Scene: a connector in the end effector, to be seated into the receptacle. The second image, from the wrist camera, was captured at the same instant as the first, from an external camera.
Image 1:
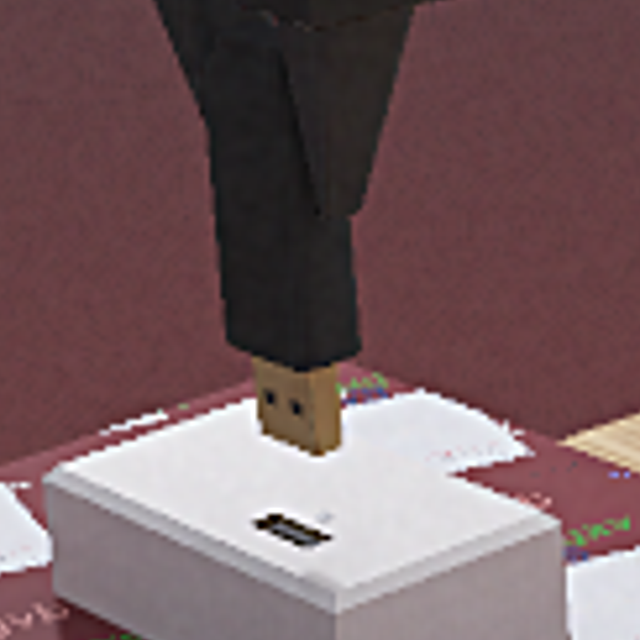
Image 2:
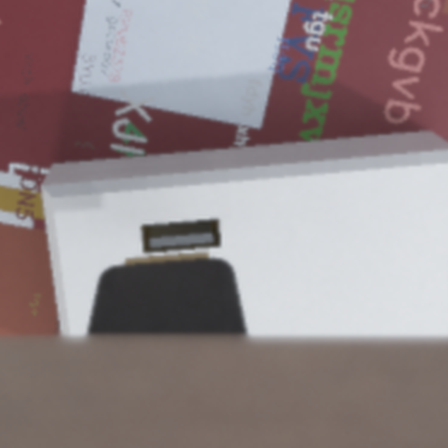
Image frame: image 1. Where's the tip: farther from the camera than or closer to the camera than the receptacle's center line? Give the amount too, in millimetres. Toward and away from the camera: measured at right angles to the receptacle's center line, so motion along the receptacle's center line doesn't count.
1.0 mm closer
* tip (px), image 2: (168, 269)
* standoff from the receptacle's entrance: 11.8 mm
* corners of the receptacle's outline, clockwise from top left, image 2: (139, 224), (219, 217), (222, 247), (142, 254)
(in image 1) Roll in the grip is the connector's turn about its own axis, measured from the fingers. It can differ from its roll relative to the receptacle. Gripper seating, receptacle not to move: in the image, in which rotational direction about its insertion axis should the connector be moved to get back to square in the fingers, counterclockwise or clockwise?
Clockwise
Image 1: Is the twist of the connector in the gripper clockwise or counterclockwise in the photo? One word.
counterclockwise
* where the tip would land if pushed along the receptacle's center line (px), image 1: (309, 532)
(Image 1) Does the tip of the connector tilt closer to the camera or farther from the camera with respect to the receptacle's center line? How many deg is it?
0.0°
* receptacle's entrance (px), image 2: (181, 236)
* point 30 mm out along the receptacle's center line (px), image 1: (270, 299)
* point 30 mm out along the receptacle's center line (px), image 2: (184, 302)
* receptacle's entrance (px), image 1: (291, 530)
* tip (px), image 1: (301, 441)
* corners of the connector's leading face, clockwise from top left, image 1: (258, 434), (287, 424), (345, 448), (316, 458)
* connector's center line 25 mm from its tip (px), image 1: (284, 247)
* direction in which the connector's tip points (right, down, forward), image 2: [0.00, -0.35, 0.94]
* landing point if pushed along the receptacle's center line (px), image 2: (168, 245)
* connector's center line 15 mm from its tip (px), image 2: (168, 305)
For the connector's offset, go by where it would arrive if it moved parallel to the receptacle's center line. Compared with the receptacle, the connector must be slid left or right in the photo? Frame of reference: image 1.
Left
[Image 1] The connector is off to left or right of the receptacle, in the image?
Right
